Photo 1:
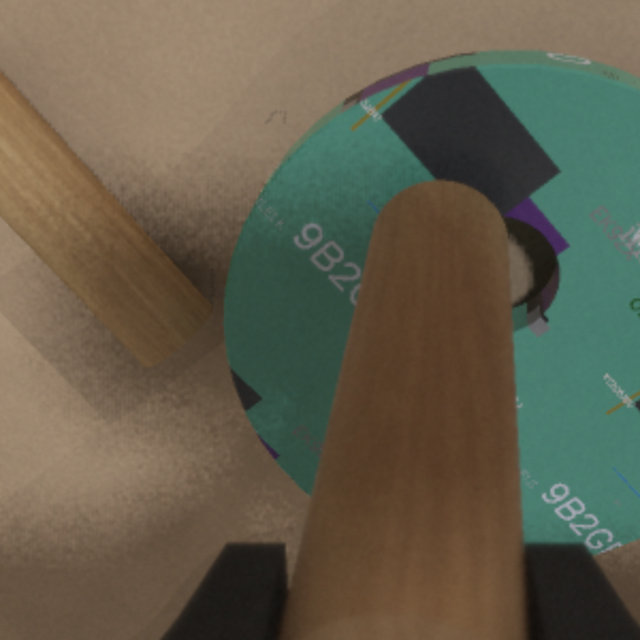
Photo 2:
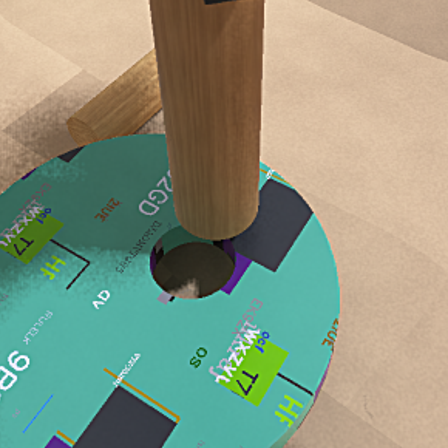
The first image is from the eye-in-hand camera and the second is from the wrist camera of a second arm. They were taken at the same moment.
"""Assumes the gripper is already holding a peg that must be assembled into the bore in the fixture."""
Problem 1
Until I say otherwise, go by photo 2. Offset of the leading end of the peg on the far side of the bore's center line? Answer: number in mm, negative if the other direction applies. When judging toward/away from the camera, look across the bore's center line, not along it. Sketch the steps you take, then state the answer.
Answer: Photo 2: tip at (216, 203), bore at (192, 259)
Photo 1: tip at (439, 245), bore at (493, 276)
Let g be the gap along the axis, d the offset away from photo 2's camera, and s the offset to the right in photo 2
s ≈ 5.7 mm
In photo 2 it looks 10.6 mm out along the axis: 0.52 g + 0.85 d - 0.03 s = 10.6
In photo 1 it looks -6.9 mm across the axis (right is positive): -0.97 d + 0.24 s = -6.9
Solving: g = 6.8 mm, d = 8.5 mm
Answer: +8.5
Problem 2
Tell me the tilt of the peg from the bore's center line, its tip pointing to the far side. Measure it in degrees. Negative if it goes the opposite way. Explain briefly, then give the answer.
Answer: Tip at (216, 203)
50 mm back along its center line: (207, 16)
If it were straight, that would be at (206, 14)
The difference has a component of 2.4 px to the near side
At about 4.09 px/mm, that's 2.4 / 4.09 = 0.6 mm
Its rear end leans asin(0.6 / 50) = 1° that way, so its tip points to the far side
Answer: +1
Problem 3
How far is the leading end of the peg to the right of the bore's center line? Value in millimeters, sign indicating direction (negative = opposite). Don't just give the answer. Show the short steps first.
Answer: Tip at (216, 203), bore at (192, 259)
Gap along the axis ≈ 6.8 mm
Pushed straight in, it lands at (217, 222)
Its miss has a component of 27.1 px right
Scale that way ≈ 4.79 px/mm
Offset = 27.1 / 4.79 = 5.7 mm
Answer: +5.7
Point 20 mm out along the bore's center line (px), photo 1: (493, 348)
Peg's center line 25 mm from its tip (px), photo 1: (431, 341)
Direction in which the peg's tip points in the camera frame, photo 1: [0.06, -0.52, 0.85]
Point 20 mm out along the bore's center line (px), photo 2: (187, 201)
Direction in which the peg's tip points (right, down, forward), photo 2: [0.00, 0.69, 0.73]
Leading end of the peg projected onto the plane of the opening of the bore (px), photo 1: (442, 225)
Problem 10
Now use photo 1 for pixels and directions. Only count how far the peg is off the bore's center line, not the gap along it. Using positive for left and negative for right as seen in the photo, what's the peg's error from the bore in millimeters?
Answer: +7.3 mm
